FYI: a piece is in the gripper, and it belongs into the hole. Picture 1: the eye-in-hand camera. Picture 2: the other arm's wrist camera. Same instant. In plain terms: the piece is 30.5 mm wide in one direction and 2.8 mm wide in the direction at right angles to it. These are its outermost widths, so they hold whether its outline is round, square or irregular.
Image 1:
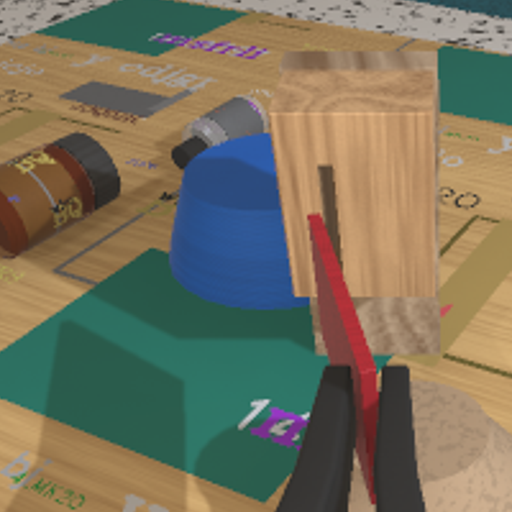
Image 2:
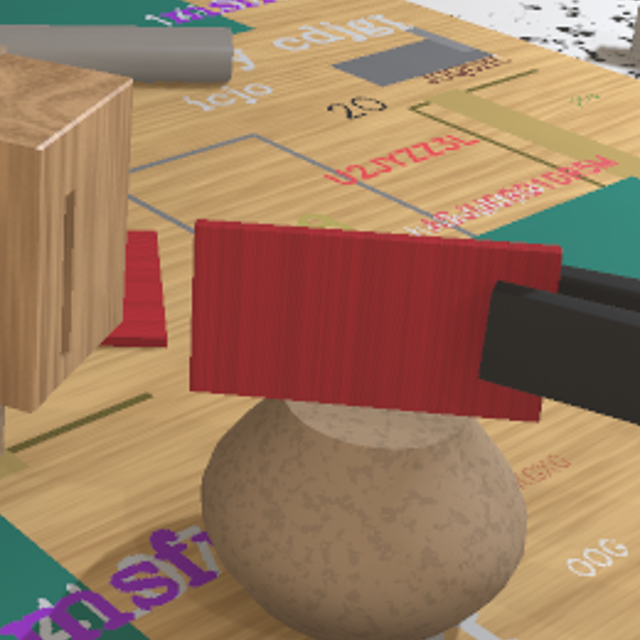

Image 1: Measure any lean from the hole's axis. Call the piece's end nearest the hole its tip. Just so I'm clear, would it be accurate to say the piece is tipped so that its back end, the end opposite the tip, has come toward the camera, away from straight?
Yes

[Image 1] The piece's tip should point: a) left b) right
b

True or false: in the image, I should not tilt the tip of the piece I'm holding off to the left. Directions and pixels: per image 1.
True

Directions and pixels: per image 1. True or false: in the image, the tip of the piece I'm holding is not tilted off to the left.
False
